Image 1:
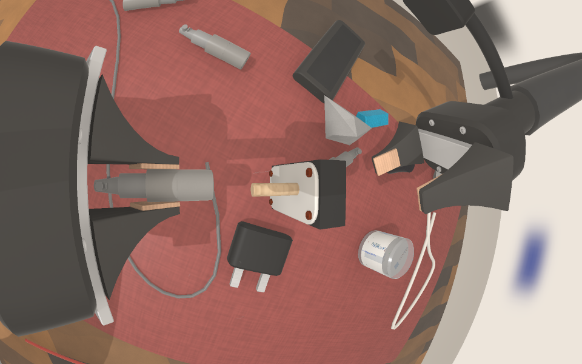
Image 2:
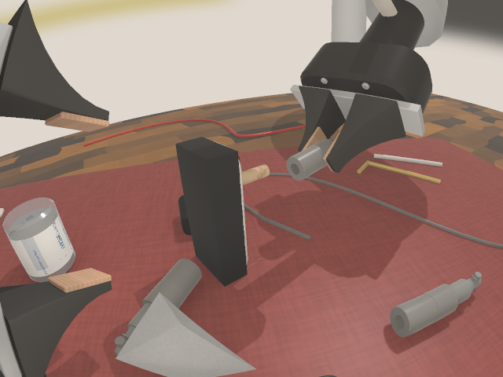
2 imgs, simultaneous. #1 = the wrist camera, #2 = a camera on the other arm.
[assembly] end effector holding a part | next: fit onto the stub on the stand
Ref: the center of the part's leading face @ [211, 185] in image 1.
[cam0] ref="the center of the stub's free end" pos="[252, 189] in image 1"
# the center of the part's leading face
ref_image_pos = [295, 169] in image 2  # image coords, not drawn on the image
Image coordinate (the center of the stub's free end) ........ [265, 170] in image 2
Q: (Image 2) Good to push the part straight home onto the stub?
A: No. Swing the part's tail end 7° down in the image and 4° away from the camera, pivoting on its leading end. Move the part 5.3 mm up in the image. Then guide it straight on.
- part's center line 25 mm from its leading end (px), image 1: [163, 185]
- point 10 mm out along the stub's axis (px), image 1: [233, 190]
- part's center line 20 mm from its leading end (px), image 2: [316, 157]
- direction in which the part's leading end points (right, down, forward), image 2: [-0.78, 0.43, -0.46]
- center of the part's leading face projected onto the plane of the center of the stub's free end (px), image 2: [268, 179]
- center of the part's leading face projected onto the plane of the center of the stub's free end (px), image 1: [250, 184]
